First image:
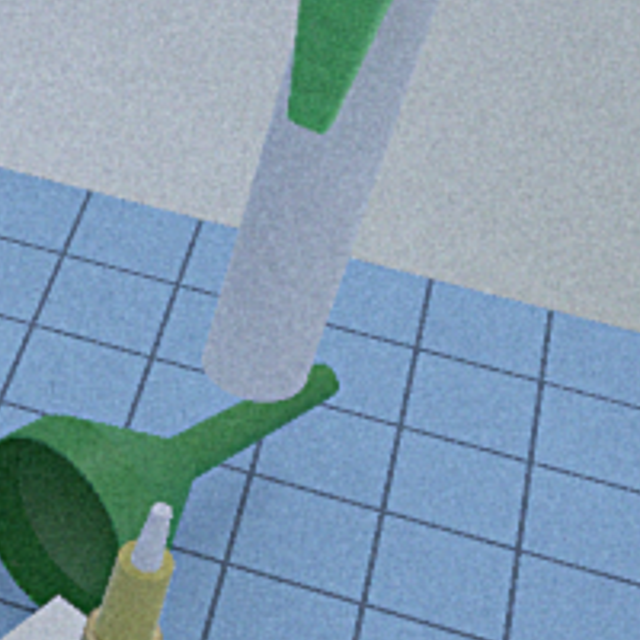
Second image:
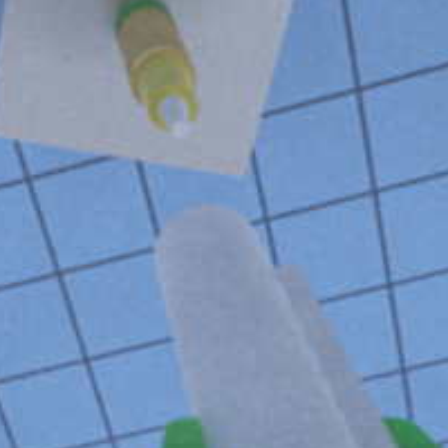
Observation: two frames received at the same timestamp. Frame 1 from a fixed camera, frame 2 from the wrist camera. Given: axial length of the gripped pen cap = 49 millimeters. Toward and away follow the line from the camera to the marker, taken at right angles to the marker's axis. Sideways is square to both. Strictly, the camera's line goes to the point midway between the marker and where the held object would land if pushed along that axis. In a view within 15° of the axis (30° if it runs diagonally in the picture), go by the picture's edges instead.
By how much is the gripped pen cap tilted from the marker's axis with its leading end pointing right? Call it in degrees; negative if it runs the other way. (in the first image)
1
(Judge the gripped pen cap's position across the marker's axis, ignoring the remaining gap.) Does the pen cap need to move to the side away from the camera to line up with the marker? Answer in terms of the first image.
Yes
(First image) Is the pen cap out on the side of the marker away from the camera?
No
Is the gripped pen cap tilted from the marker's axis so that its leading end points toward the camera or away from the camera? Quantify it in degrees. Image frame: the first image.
toward, 1 degree
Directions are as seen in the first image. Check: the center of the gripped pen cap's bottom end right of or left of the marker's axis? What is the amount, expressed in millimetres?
right, 5.0 mm
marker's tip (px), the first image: (162, 510)
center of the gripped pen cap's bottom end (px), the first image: (253, 368)
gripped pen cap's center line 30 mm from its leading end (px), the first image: (326, 141)
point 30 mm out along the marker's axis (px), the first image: (219, 326)
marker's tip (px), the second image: (180, 129)
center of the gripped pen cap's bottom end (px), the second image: (205, 251)
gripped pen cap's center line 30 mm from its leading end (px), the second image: (258, 398)
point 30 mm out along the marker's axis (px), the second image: (213, 220)
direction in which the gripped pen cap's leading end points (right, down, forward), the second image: [-0.01, -0.43, 0.90]
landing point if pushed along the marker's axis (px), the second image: (178, 166)
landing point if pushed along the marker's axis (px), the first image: (199, 529)
